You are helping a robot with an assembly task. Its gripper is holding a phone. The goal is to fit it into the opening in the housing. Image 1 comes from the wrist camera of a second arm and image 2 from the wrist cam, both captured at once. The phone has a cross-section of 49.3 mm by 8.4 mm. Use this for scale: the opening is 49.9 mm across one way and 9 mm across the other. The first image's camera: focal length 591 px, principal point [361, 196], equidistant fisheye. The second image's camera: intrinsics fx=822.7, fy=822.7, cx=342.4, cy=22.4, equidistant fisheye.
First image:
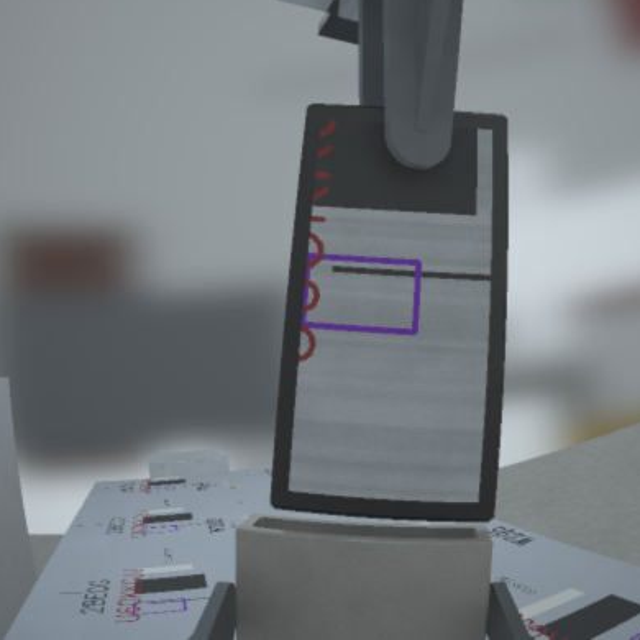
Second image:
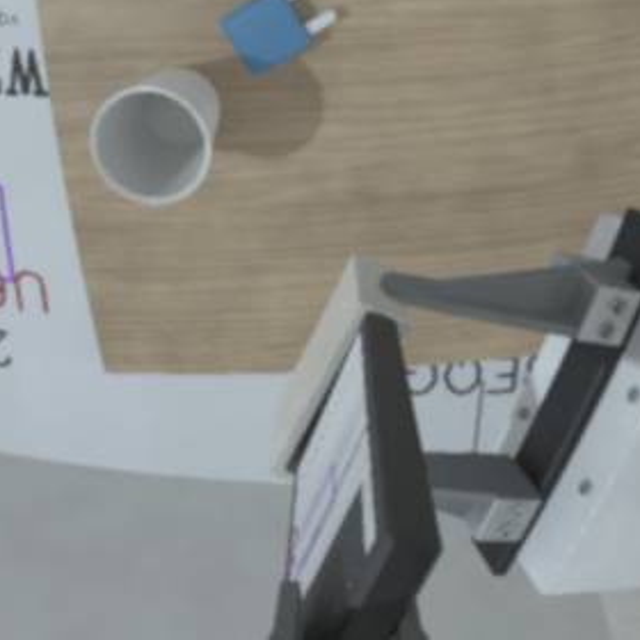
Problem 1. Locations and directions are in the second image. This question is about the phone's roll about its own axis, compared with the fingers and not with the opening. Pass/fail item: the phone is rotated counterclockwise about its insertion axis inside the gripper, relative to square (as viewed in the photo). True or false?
False

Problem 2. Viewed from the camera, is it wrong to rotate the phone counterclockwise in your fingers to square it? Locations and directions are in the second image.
No

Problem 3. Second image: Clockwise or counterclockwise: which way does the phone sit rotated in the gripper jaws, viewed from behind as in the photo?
Clockwise

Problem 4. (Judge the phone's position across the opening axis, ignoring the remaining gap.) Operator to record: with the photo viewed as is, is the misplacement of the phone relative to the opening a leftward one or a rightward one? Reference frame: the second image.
Rightward

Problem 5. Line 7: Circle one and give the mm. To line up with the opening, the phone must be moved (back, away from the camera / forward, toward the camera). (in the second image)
Back, away from the camera, 3.3 mm

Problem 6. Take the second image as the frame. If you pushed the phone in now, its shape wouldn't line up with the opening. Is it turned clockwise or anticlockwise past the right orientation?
It's turned anticlockwise past it.

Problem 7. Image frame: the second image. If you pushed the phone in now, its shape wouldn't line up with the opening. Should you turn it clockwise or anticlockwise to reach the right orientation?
Turn it clockwise.

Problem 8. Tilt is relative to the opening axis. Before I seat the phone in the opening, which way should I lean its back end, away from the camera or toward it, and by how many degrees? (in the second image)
Away from the camera, by 3 degrees.

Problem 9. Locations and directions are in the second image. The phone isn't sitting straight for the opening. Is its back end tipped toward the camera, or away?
Toward

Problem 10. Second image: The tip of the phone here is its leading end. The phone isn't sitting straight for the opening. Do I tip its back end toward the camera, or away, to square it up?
Away
